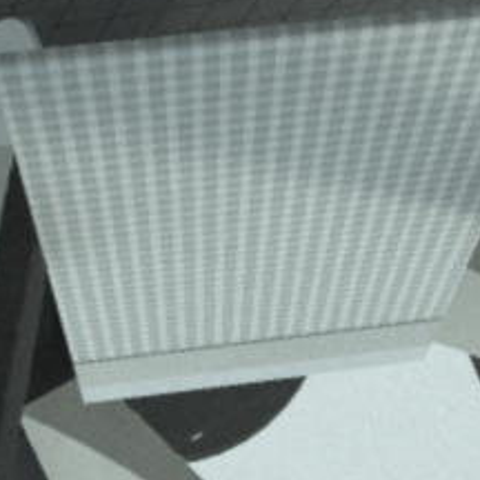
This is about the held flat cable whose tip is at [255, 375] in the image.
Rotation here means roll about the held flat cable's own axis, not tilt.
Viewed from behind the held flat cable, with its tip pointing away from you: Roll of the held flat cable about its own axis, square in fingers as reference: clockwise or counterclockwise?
counterclockwise
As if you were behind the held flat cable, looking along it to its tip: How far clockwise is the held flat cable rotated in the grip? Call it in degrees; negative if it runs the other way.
-8
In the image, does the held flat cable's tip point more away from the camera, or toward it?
away
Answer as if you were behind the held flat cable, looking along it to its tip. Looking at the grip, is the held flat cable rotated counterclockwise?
yes
